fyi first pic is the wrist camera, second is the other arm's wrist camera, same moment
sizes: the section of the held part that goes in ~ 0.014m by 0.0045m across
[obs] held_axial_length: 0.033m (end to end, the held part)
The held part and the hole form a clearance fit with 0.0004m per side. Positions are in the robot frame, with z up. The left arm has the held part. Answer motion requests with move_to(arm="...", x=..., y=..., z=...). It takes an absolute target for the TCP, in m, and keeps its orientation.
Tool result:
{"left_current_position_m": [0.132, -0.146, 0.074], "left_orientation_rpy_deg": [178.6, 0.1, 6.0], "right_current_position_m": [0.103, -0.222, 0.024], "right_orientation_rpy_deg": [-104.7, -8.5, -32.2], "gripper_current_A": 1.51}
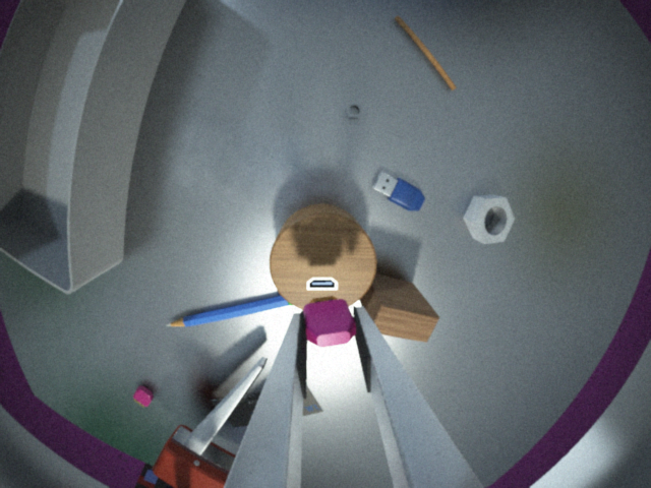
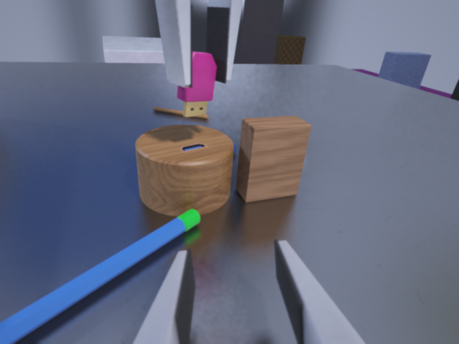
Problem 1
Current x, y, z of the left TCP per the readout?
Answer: [0.132, -0.146, 0.074]
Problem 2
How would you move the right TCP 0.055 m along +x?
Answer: move_to(arm="right", x=0.158, y=-0.222, z=0.024)
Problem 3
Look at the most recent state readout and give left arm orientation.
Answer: [178.6, 0.1, 6.0]
